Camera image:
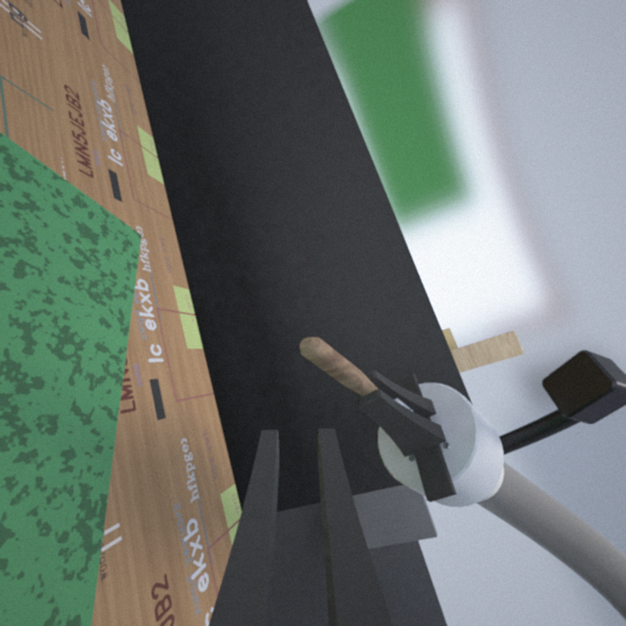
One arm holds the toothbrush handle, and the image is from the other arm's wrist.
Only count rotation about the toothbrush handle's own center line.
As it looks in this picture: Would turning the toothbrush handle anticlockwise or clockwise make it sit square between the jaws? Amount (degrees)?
19.5° anticlockwise
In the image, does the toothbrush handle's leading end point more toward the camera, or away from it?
toward
